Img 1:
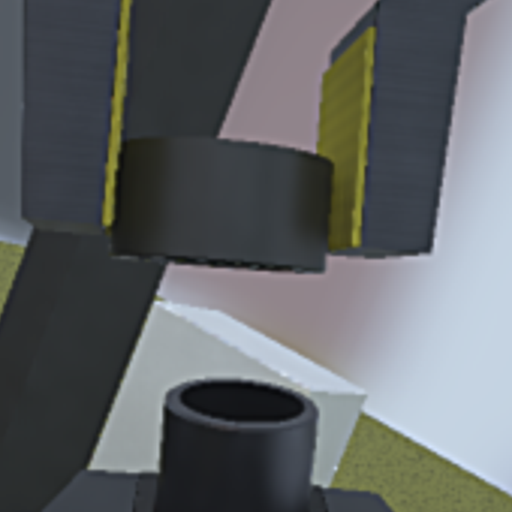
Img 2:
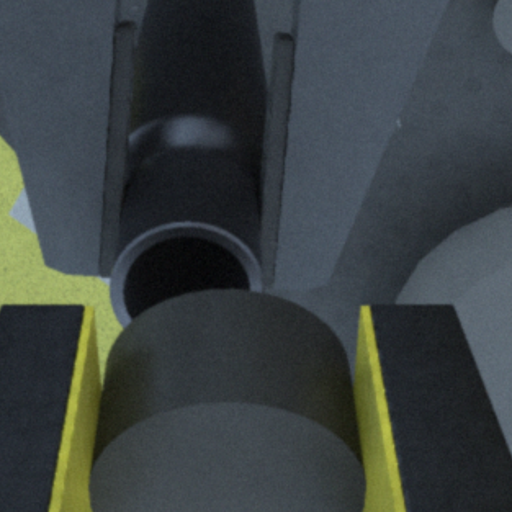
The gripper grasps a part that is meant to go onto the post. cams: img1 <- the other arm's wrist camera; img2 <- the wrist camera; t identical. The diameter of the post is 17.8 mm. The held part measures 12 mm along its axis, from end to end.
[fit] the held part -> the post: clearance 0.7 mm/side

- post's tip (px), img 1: (242, 401)
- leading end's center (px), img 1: (217, 265)
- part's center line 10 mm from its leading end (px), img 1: (225, 174)
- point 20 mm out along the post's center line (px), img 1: (259, 228)
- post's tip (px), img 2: (187, 293)
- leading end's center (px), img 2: (227, 376)
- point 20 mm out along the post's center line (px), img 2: (180, 422)
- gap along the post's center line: 16 mm
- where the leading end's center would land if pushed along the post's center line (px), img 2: (225, 280)
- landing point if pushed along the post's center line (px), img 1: (204, 403)
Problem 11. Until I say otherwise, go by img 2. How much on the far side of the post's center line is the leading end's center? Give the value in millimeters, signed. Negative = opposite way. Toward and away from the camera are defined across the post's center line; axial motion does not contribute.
-2
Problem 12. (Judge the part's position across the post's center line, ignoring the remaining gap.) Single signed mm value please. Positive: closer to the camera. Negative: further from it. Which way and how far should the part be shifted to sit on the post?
-2
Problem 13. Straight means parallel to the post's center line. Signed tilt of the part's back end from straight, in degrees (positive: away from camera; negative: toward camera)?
+12°
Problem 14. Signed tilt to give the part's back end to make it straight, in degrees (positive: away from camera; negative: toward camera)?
-12°
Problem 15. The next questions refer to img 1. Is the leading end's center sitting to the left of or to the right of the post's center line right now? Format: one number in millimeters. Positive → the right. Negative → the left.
-4
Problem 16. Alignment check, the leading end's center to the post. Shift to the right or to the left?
right
